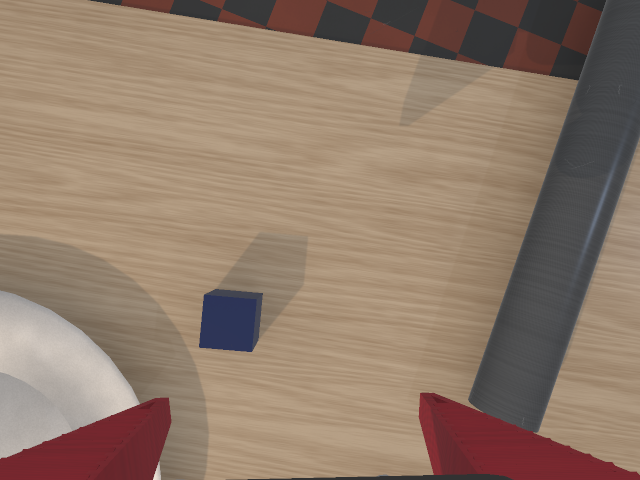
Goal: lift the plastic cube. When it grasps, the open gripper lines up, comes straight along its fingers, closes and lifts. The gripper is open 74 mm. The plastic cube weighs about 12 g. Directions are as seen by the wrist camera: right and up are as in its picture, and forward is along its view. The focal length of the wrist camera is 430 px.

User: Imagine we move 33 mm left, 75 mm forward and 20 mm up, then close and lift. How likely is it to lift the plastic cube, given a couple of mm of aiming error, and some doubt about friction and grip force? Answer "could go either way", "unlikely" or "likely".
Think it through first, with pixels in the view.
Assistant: Open fingertips: [155, 304] and [312, 302]
Their height above the table: 14 mm
Way in: clear.
The fingers overlap it by 11 mm from their tips.
Width at the pads: 24 mm
Once gripped, the pads press on it head-on.
Weight: about 12 g
Center of mass: [232, 318]
The pads can hold that.
Answer: likely

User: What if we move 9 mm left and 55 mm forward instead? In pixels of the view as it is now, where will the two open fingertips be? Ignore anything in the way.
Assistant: [194, 358] and [369, 355]

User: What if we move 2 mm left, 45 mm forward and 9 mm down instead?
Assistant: [203, 389] and [388, 385]

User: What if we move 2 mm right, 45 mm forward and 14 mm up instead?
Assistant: [214, 330] and [398, 327]

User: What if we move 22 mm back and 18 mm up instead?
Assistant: [139, 371] and [439, 365]

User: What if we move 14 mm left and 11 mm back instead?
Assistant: [103, 425] and [376, 420]

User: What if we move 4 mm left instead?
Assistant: [155, 409] and [404, 405]

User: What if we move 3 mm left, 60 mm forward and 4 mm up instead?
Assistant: [210, 347] and [380, 344]

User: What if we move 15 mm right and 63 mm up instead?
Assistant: [220, 197] and [469, 194]
